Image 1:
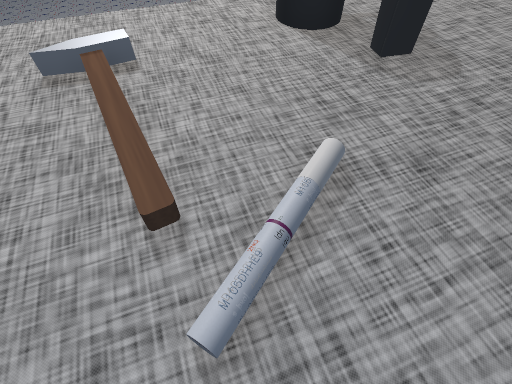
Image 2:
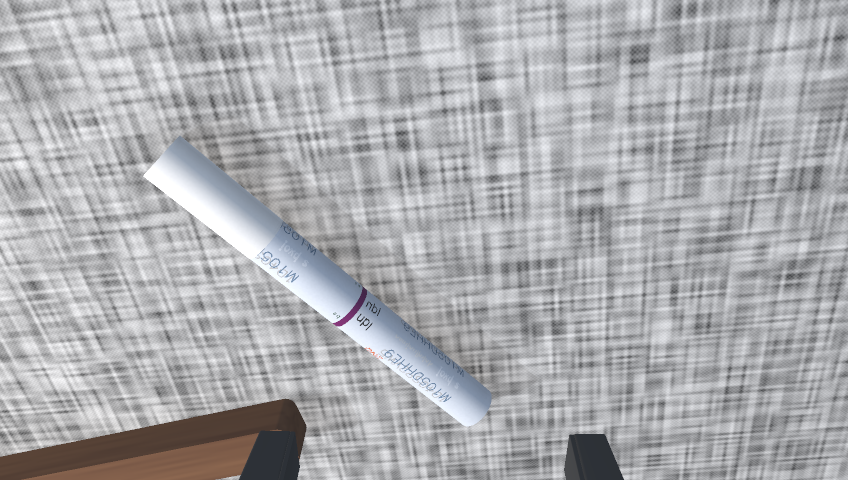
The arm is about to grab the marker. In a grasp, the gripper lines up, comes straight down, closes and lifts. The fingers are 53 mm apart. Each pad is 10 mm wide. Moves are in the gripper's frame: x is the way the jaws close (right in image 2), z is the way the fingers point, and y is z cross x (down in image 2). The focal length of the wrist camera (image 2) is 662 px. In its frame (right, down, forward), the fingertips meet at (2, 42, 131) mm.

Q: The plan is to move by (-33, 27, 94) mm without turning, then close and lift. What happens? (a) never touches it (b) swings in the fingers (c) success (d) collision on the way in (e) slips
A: c

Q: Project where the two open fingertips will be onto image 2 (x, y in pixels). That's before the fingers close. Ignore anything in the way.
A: (257, 290) and (412, 291)

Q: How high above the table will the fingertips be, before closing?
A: 5 mm

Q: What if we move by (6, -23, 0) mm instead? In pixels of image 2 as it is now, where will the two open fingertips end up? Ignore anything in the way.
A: (317, 360) and (611, 363)

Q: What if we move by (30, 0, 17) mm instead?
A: (448, 390) and (691, 392)

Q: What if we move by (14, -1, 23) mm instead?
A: (377, 367) and (611, 369)
